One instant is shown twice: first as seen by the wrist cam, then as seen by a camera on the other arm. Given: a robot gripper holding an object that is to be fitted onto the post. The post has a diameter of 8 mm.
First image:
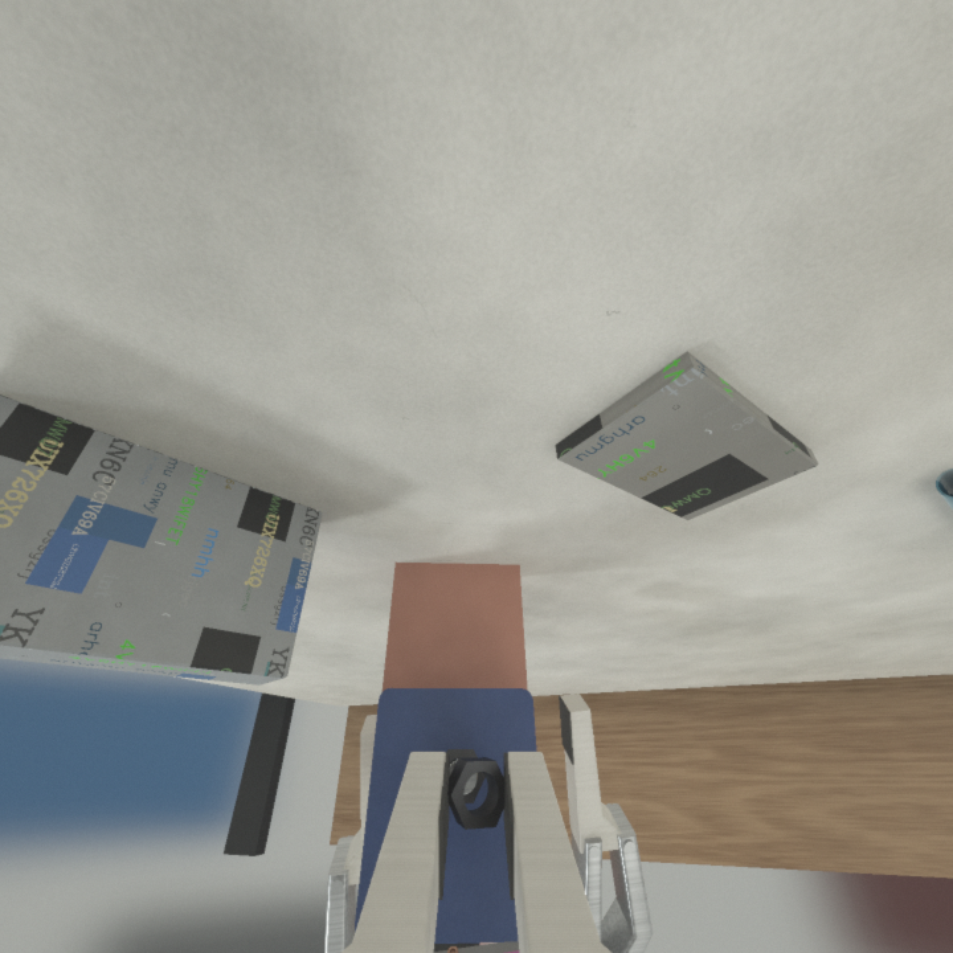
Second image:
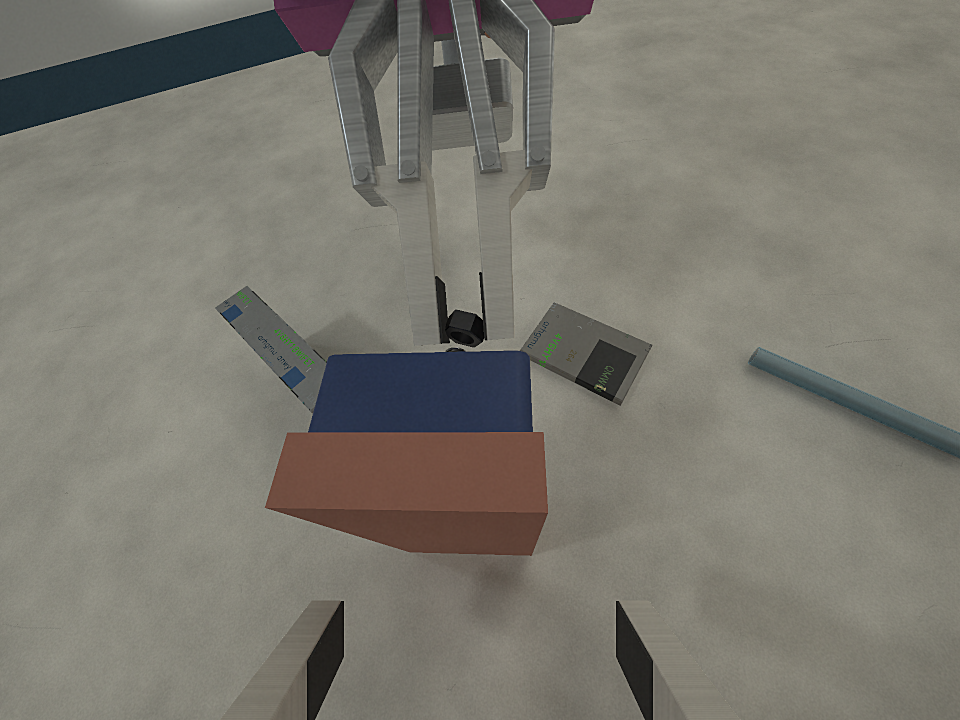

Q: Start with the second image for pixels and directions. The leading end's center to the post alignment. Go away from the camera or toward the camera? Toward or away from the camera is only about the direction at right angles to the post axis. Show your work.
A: Leading end at (462, 337), post at (456, 352)
Gap along the axis ≈ 4.6 mm
Pushed straight on, it lands at (461, 349)
Its miss has a component of 4.1 px toward the camera
Scale that way ≈ 1.54 px/mm
Offset = 4.1 / 1.54 = 2.7 mm
Final answer: away

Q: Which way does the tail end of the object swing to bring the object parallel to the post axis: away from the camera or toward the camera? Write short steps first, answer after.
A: Leading end at (462, 337)
10 mm back along its center line: (471, 313)
If it were straight, that would be at (463, 314)
The difference has a component of 3.0 px toward the camera
At about 1.72 px/mm, that's 3.0 / 1.72 = 1.7 mm
Its tail end leans asin(1.7 / 10) = 10° that way, so its leading end points away from the camera
Final answer: away

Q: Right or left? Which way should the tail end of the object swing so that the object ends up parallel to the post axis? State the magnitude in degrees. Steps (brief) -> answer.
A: Leading end at (462, 337)
10 mm back along its center line: (471, 313)
If it were straight, that would be at (463, 314)
The difference has a component of 7.3 px right
At about 2.82 px/mm, that's 7.3 / 2.82 = 2.6 mm
Its tail end leans asin(2.6 / 10) = 15° that way, so its leading end points left
Final answer: 15° left

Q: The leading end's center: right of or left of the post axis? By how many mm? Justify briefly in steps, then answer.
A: Leading end at (462, 337), post at (456, 352)
Gap along the axis ≈ 4.6 mm
Pushed straight on, it lands at (461, 349)
Its miss has a component of 5.1 px right
Scale that way ≈ 2.94 px/mm
Offset = 5.1 / 2.94 = 1.7 mm
Final answer: 1.7 mm right
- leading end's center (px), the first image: (471, 788)
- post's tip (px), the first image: (462, 776)
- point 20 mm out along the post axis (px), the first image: (465, 778)
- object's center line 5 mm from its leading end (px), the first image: (478, 792)
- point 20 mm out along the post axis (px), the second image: (459, 306)
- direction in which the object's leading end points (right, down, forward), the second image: [-0.30, 0.89, -0.35]
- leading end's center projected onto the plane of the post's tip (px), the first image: (470, 787)
